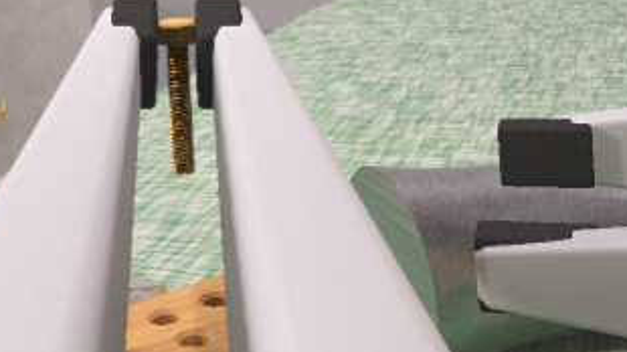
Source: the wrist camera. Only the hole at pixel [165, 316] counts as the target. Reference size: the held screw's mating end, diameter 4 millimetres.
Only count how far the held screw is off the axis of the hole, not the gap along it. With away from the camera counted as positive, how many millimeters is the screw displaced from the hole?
-2 mm
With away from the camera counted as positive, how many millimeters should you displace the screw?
2 mm
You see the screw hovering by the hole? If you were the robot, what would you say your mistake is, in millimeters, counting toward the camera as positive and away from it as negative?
+2 mm
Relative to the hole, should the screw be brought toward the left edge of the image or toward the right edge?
It should be brought toward the left edge.
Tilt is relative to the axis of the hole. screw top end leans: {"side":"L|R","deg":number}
{"side":"R","deg":2}
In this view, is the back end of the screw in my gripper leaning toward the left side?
No
